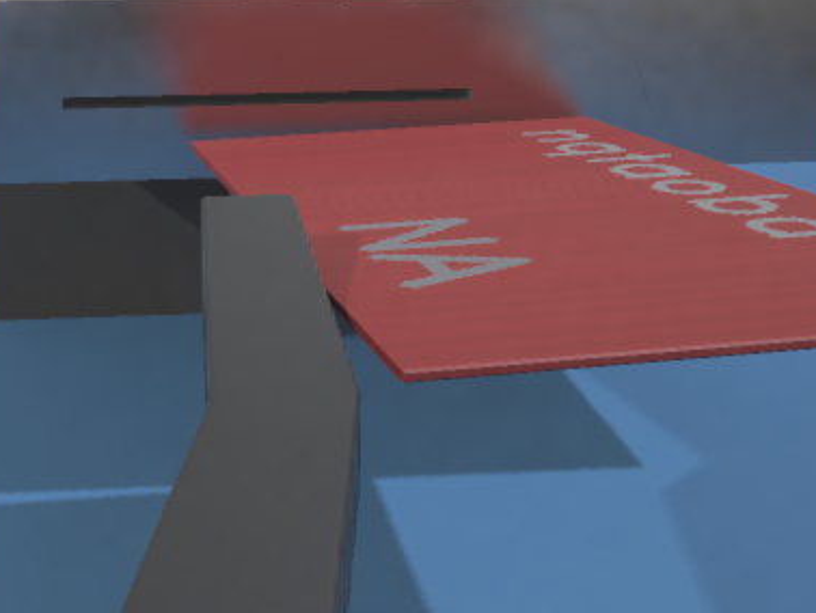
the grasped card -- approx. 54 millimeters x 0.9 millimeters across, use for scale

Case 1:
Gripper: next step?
Swing the grasped card's tail end 2° left and 7° toward the bottom of the picture, pivoting on its leading end. Shift the grasped card 16.2 mm left and 4.4 mm toward the top of the picture. Then slide it straight in.
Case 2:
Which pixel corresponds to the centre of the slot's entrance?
(268, 98)
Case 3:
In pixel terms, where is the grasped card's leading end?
(390, 131)
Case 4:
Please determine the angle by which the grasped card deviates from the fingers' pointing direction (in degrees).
15°
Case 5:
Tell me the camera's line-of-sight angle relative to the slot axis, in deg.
19°
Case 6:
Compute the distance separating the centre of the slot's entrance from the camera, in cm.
17.5 cm
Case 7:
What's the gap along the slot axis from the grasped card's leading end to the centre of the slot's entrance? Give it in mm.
1.4 mm
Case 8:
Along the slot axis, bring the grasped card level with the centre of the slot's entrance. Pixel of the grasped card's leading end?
(387, 128)
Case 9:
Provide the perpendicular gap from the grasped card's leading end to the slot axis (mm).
16.8 mm
